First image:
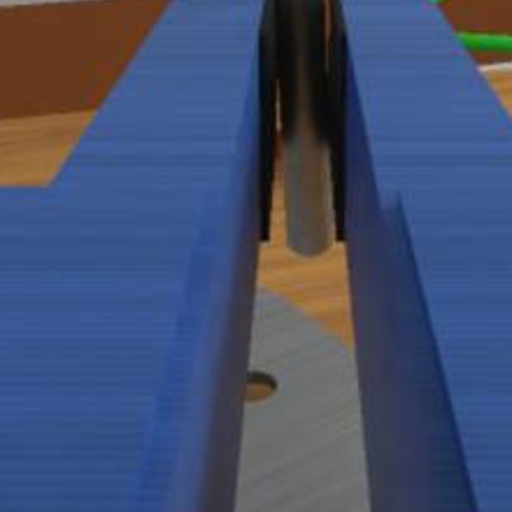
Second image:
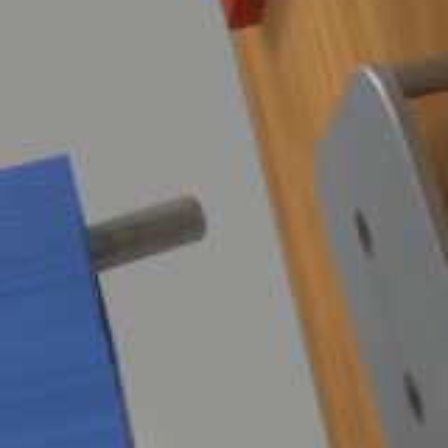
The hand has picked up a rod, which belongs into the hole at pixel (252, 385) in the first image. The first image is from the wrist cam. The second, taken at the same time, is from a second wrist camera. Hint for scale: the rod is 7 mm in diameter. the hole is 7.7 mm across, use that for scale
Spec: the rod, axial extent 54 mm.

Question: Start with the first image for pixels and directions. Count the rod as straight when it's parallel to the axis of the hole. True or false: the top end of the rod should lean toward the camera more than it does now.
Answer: False
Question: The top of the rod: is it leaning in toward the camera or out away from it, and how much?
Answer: In toward the camera, 7 degrees
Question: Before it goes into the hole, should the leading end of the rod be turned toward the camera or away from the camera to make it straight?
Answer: toward
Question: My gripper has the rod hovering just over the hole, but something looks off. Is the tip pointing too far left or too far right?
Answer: Too far right.
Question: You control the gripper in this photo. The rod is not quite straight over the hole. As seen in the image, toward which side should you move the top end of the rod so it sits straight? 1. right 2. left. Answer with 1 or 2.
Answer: 1
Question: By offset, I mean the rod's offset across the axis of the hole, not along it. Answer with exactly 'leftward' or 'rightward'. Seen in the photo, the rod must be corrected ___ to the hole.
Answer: leftward
